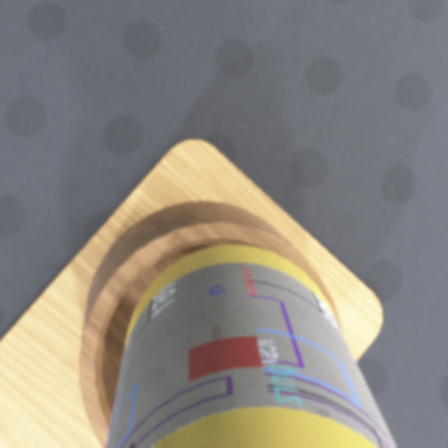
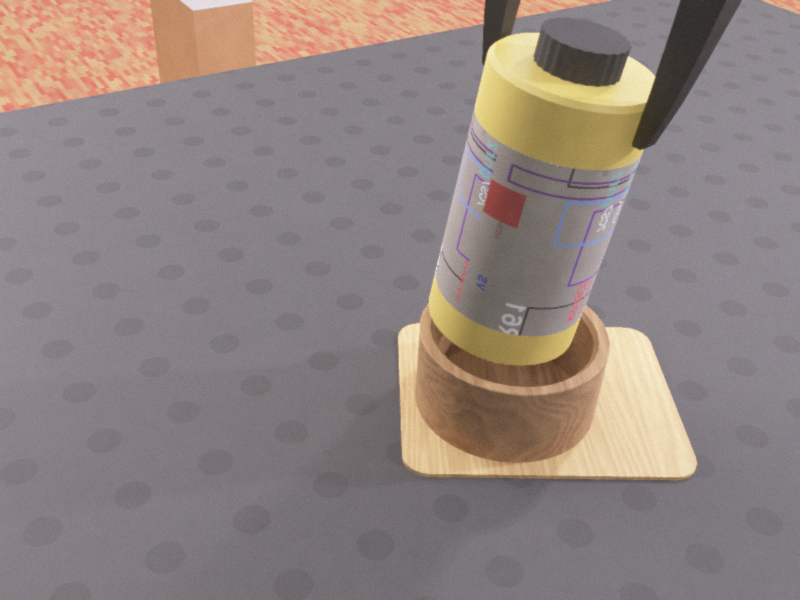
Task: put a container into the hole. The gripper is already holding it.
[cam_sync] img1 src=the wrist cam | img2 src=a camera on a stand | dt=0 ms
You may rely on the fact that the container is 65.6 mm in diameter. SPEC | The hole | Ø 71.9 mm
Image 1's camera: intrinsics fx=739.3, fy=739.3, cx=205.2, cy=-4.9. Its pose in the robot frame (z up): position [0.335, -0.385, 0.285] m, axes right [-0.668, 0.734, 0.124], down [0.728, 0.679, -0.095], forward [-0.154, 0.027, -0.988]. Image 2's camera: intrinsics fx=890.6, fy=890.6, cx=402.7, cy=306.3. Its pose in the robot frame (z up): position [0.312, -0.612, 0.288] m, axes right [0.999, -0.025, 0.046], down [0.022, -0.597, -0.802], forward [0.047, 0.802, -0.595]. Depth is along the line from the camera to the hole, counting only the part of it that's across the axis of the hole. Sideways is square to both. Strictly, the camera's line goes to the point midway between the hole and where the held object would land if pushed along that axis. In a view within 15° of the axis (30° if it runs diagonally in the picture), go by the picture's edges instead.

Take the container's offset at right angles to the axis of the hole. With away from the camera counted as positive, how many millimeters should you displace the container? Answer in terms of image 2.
2 mm

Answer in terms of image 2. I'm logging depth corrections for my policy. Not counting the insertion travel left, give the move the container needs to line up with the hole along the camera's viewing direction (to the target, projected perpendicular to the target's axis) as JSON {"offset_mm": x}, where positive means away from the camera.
{"offset_mm": 2}

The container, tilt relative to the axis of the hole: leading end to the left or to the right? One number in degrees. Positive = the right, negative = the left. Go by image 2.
-7.2

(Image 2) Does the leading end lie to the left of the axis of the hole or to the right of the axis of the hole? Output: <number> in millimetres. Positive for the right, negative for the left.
-7

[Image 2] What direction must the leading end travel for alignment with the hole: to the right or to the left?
Right
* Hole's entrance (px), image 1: (215, 360)
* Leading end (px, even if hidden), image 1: (232, 349)
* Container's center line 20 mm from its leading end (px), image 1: (236, 381)
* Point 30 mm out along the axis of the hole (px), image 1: (229, 403)
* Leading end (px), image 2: (500, 318)
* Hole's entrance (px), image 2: (514, 330)
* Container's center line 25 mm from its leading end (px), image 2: (513, 273)
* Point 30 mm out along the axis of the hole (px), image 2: (522, 276)
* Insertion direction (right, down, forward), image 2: [-0.05, 0.80, 0.60]
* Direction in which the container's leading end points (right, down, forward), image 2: [-0.17, 0.78, 0.60]
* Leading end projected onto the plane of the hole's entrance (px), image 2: (498, 331)
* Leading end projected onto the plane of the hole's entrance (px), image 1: (228, 340)

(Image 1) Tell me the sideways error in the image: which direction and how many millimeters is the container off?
Right, 6 mm

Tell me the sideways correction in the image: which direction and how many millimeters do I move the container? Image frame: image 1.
Left, 6 mm

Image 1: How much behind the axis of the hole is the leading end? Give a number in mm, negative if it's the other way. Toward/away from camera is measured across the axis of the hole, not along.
-4

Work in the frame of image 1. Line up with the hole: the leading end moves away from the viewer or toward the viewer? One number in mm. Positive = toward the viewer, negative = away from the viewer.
-4
